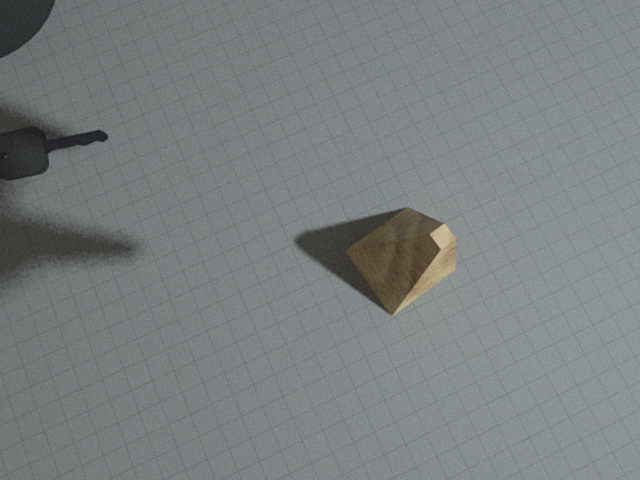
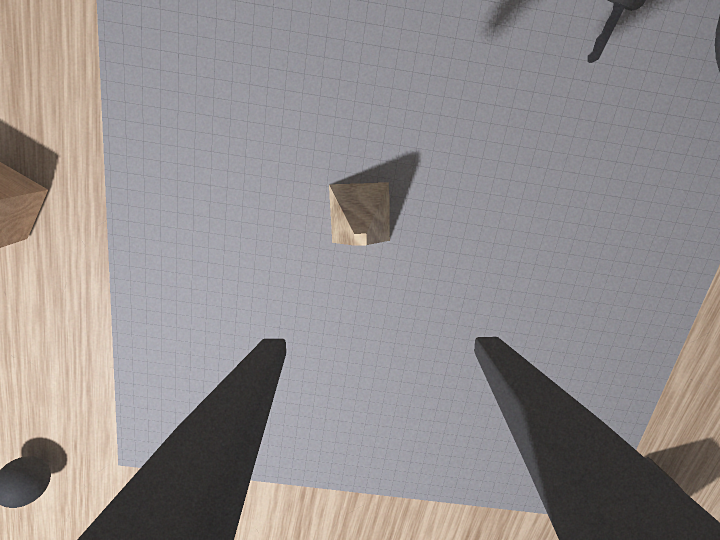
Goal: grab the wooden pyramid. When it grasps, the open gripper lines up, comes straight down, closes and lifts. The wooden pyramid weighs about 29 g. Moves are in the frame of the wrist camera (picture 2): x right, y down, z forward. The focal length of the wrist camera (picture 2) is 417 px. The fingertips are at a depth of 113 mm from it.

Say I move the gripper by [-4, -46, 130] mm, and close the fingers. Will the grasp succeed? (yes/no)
yes

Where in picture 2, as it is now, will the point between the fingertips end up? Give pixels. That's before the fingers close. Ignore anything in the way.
[362, 225]
